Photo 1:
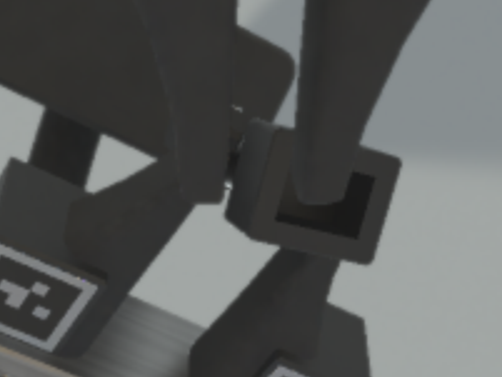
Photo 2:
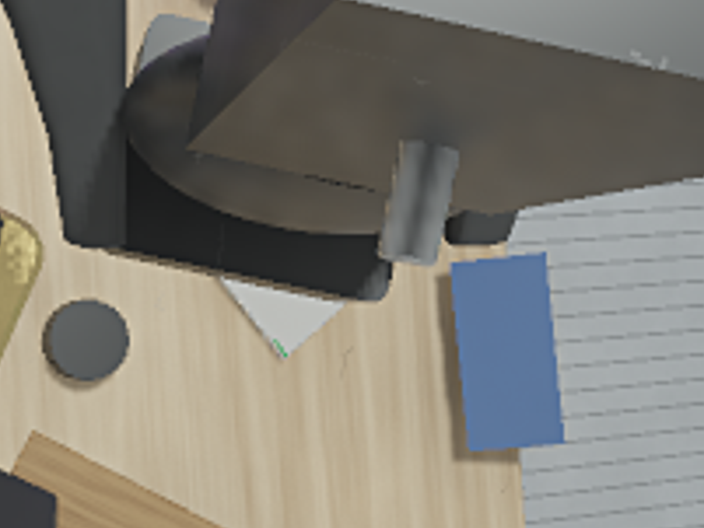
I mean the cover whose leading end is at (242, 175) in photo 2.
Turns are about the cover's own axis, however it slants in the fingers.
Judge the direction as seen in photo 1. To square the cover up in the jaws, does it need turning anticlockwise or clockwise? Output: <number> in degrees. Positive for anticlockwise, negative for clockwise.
-12.2

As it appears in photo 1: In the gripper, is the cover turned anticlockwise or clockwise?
anticlockwise
